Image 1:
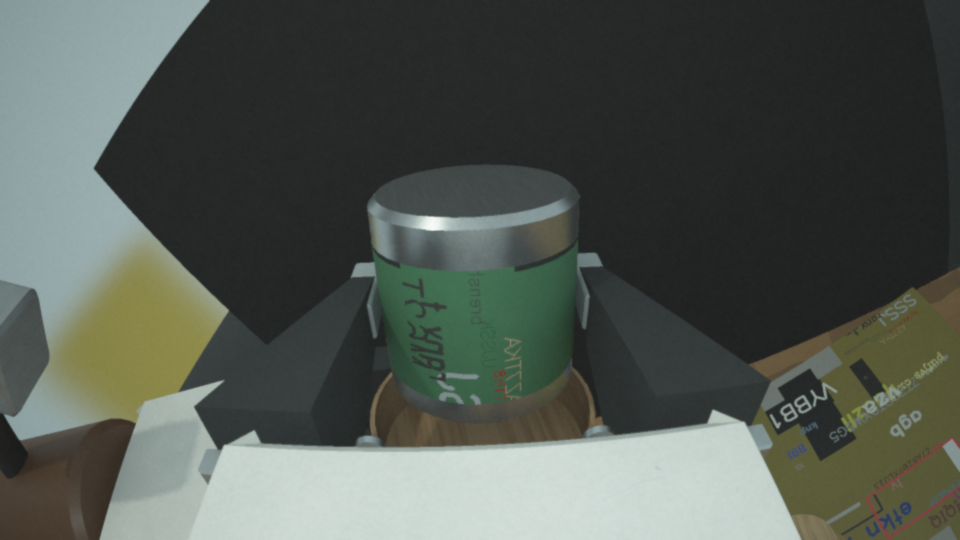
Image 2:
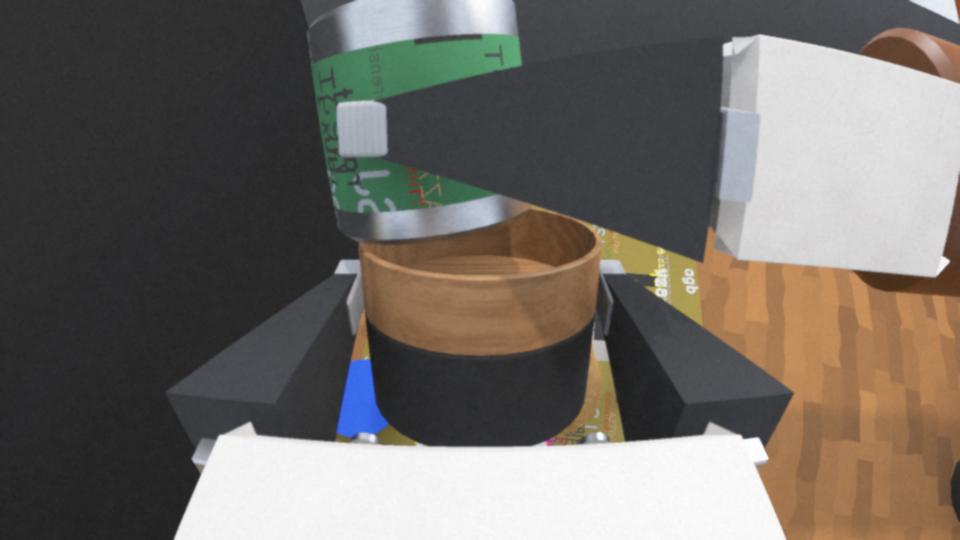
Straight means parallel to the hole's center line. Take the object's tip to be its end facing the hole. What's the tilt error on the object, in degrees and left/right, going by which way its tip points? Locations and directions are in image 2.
6.4° right
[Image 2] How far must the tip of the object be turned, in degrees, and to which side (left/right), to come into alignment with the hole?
6.4 degrees, left
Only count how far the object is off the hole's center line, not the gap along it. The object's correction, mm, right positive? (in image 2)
11.3 mm
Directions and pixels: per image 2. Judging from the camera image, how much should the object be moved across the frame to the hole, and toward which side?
11.3 mm toward the right
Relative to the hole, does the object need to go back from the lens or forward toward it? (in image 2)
Forward toward the lens, 3.2 mm.
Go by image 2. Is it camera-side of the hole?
No.
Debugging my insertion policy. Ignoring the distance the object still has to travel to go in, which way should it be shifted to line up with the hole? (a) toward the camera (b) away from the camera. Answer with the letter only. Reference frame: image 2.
a
